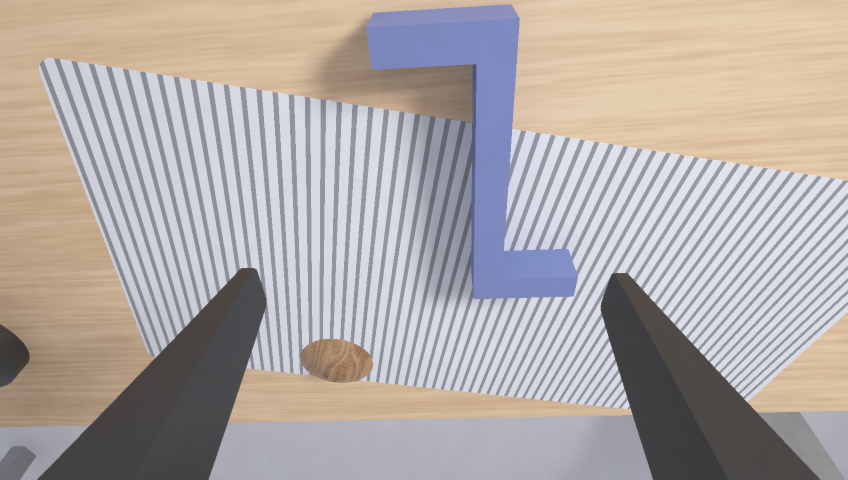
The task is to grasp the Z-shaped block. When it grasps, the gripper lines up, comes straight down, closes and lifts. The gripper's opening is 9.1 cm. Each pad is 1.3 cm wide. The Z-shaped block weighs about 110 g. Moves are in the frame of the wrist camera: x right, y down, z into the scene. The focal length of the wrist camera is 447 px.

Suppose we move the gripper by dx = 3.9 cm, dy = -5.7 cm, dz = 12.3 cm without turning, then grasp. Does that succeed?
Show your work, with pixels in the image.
Open fingertips: (416, 156) and (585, 157)
Their height above the table: 1.5 cm
Way in: clear.
The fingers overlap it by 1.2 cm from their tips.
Width at the pads: 1.7 cm
Once gripped, the pads press on it head-on.
Weight: about 110 g
Center of mass: (489, 176), 1.3 cm horizontally from the middle of where it's gripped
The pads can hold that.
Answer: Yes

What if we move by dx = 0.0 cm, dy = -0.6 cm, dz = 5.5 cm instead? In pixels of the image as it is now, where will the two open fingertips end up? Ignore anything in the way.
(313, 254) and (547, 257)

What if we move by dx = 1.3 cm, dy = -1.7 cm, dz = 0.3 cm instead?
(312, 221) and (647, 225)

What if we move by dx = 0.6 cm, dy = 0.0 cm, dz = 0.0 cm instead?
(284, 284) and (628, 289)

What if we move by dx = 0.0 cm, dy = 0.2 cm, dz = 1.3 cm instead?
(278, 285) and (587, 289)

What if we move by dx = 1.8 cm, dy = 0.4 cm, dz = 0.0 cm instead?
(328, 301) and (673, 306)
